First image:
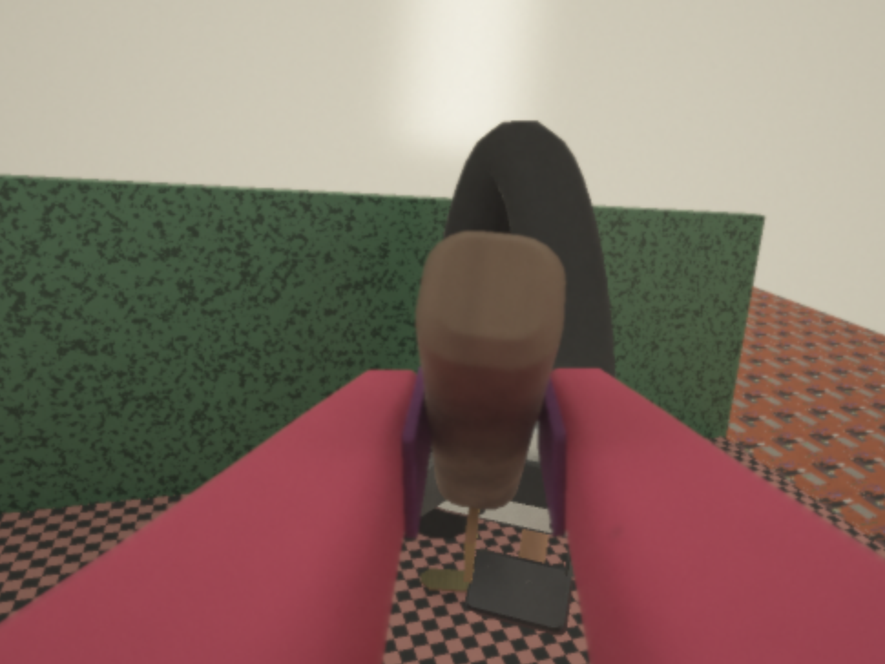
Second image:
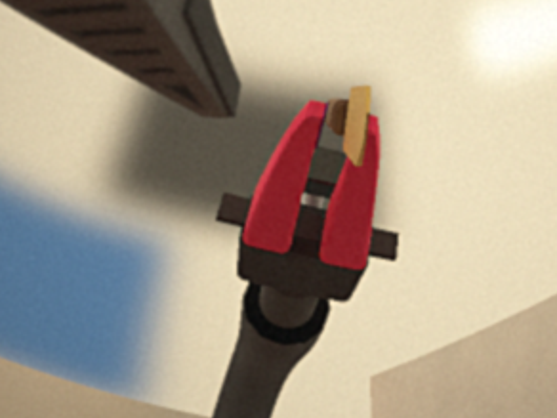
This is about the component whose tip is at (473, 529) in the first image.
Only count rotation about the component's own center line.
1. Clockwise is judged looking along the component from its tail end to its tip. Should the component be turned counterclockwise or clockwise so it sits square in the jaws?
counterclockwise
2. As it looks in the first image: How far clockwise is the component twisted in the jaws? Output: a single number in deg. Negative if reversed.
7
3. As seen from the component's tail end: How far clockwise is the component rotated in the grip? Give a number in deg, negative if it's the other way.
7
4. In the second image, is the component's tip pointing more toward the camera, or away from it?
toward
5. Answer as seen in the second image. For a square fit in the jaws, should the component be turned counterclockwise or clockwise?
clockwise
